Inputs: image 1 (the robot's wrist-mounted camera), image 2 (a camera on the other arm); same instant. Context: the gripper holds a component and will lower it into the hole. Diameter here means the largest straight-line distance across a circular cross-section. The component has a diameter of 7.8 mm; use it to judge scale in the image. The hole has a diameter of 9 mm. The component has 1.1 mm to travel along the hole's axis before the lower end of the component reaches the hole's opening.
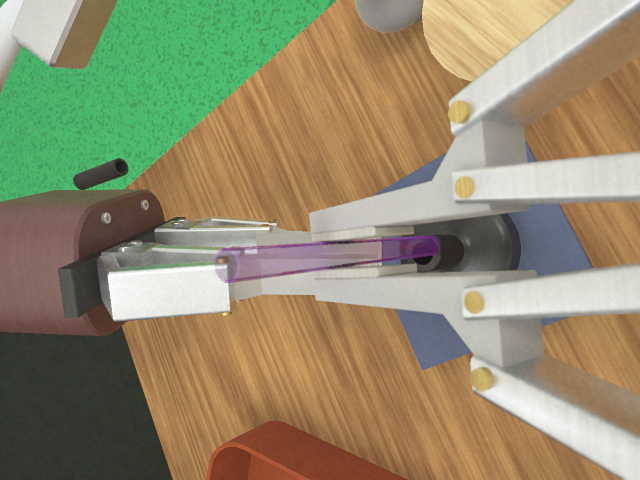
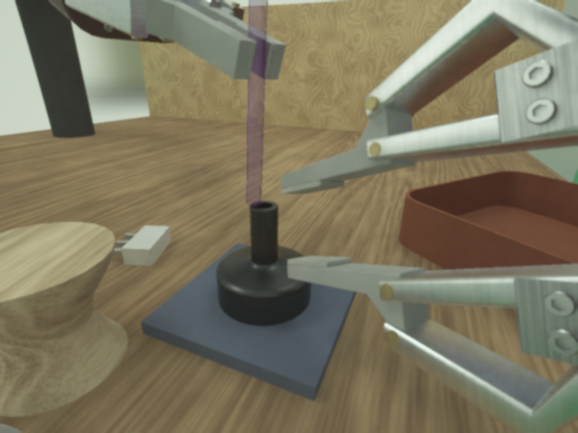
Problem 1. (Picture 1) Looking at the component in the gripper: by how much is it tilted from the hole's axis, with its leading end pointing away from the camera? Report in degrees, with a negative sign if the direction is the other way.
-3

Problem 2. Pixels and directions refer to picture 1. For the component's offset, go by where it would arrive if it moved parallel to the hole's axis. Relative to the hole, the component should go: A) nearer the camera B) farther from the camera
B

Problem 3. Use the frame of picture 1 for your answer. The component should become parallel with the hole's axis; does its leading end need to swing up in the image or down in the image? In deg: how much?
0 degrees
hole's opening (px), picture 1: [422, 253]
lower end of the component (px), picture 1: [431, 245]
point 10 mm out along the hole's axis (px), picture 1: [412, 254]
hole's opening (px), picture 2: [264, 205]
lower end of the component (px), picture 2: [253, 202]
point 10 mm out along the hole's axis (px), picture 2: [263, 186]
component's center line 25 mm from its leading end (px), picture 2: [254, 154]
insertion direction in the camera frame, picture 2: [-0.02, 0.92, 0.40]
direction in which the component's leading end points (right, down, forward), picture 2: [-0.07, 0.90, 0.43]
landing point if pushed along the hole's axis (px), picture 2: [253, 204]
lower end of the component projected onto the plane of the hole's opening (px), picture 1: [432, 245]

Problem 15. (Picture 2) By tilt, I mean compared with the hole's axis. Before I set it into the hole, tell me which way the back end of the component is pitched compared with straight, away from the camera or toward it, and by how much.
Toward the camera by 2°

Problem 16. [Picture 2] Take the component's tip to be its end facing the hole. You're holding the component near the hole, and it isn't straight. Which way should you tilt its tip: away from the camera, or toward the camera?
toward
